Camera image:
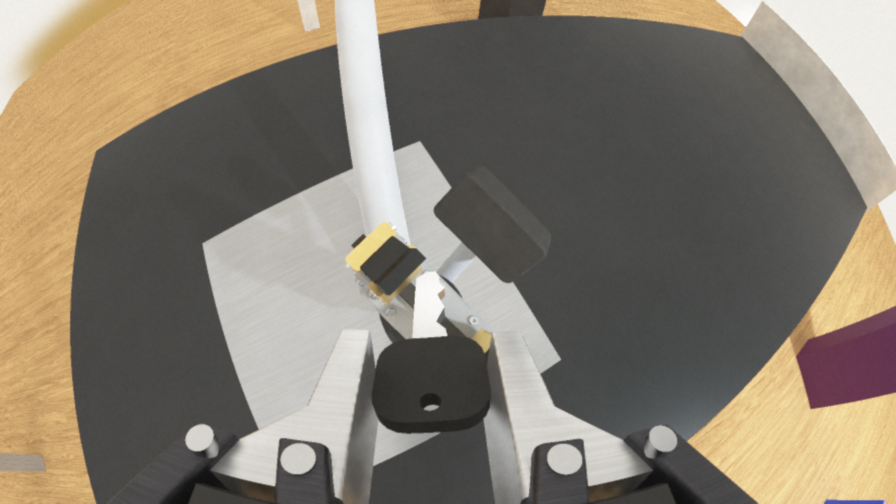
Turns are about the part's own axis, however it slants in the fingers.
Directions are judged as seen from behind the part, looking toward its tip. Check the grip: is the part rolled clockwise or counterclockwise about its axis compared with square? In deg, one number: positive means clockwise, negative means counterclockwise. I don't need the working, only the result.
-6
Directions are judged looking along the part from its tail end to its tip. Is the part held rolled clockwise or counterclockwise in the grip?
counterclockwise
